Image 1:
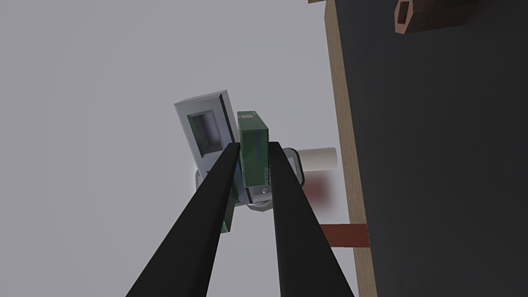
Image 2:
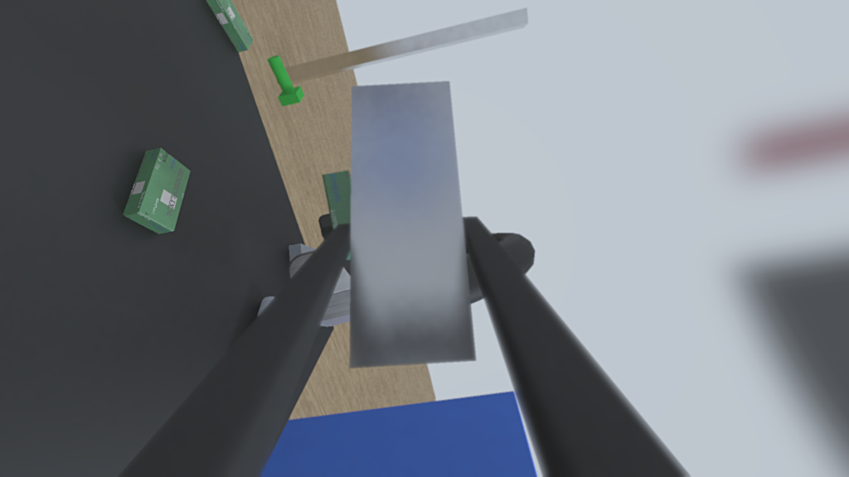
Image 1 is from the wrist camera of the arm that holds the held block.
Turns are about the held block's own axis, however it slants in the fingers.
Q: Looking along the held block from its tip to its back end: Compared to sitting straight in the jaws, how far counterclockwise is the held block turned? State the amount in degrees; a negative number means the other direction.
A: 0

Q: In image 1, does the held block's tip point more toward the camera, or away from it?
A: Away
